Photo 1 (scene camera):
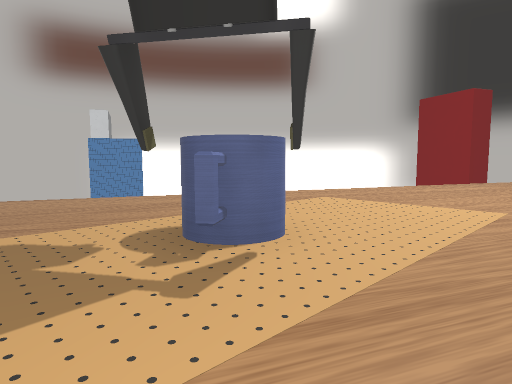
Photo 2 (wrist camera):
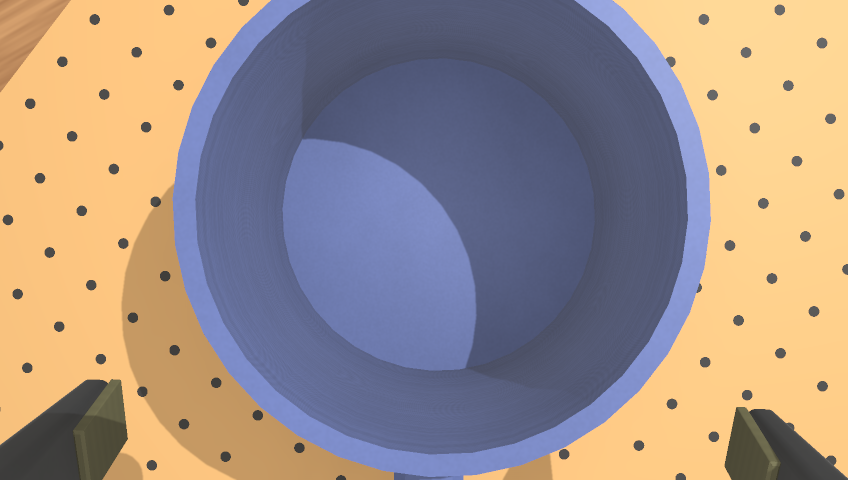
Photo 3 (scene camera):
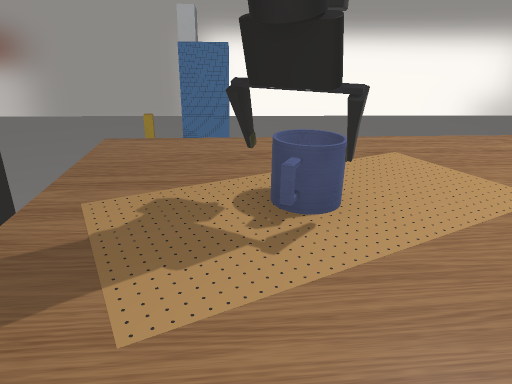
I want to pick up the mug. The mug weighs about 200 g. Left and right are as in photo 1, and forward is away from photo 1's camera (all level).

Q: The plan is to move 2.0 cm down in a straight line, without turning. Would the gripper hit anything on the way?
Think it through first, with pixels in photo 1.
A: Path of the gripper's tip: (219, 148) to (219, 176)
Height above the table: 6.7 cm to 4.7 cm
Nothing is in the way.
Answer: No
